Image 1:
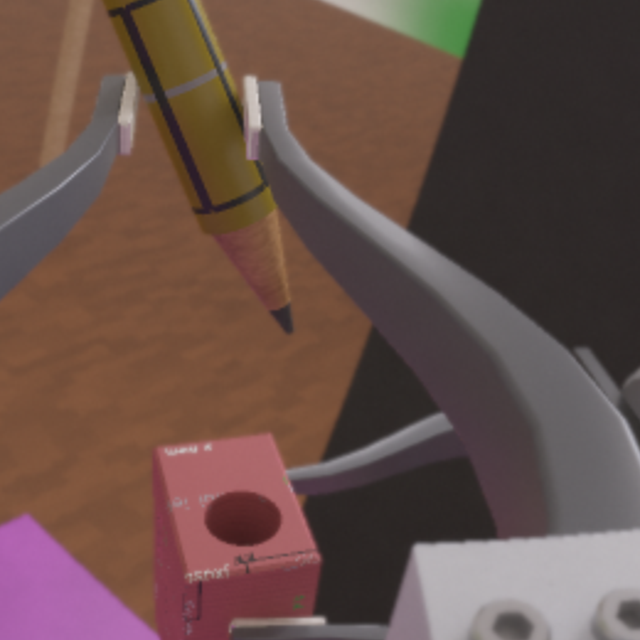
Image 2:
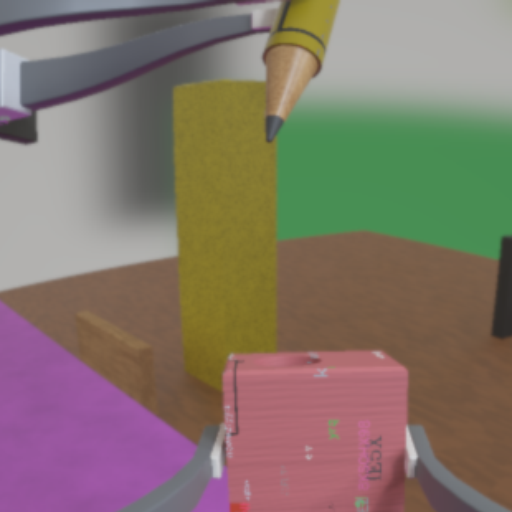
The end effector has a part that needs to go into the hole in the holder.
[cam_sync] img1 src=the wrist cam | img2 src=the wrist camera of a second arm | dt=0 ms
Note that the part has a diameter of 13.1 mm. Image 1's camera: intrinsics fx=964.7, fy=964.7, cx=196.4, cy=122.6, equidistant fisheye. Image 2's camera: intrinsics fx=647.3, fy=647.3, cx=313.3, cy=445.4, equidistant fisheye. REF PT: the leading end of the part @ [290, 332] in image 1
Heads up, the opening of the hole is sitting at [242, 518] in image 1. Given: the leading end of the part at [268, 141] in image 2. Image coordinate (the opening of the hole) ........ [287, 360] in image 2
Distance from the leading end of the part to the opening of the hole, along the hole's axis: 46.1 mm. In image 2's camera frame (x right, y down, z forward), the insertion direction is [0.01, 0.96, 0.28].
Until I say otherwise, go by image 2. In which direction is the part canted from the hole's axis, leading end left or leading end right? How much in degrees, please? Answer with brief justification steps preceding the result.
Leading end at [268, 141]
30 mm back along its center line: [299, 36]
If it were straight, that would be at [267, 7]
The difference has a component of 32.4 px right
At about 4.71 px/mm, that's 32.4 / 4.71 = 6.9 mm
Its tail end leans asin(6.9 / 30) = 13° that way, so its leading end points left
Answer: 13° left
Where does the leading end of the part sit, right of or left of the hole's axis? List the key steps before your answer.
Leading end at [268, 141], hole at [287, 360]
Gap along the axis ≈ 46.1 mm
Pushed straight in, it lands at [272, 364]
Its miss has a component of 14.6 px left
Scale that way ≈ 4.77 px/mm
Offset = 14.6 / 4.77 = 3.1 mm
Answer: Left
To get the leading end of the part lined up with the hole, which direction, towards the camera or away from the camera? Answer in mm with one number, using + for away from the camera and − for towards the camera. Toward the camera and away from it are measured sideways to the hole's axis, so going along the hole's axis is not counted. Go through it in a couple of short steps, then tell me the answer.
Image 2: leading end at [268, 141], hole at [287, 360]
Image 1: leading end at [290, 332], hole at [242, 518]
Let g be the gap along the axis, d the offset away from image 2's camera, and s the offset to the right in image 2
s ≈ -3.1 mm
In image 2 it looks 44.8 mm out along the axis: 0.99 g + 0.15 d = 44.8
In image 1 it looks 5.5 mm across the axis (right is positive): -0.97 d - 0.25 s = 5.5
Solving: g = 46.0 mm, d = -4.9 mm
Answer: 4.9
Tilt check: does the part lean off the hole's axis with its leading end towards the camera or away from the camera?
Towards
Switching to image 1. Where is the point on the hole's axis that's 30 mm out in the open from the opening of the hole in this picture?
[251, 399]
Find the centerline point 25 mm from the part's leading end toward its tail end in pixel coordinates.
[232, 195]
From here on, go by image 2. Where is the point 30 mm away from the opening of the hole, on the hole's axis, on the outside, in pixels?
[284, 219]
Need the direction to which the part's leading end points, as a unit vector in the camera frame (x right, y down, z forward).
[-0.20, 0.97, -0.11]
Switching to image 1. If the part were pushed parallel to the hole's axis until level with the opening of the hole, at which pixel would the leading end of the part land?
[271, 526]
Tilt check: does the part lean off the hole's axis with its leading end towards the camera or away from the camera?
Towards
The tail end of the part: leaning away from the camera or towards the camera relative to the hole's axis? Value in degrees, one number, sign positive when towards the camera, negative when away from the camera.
-8
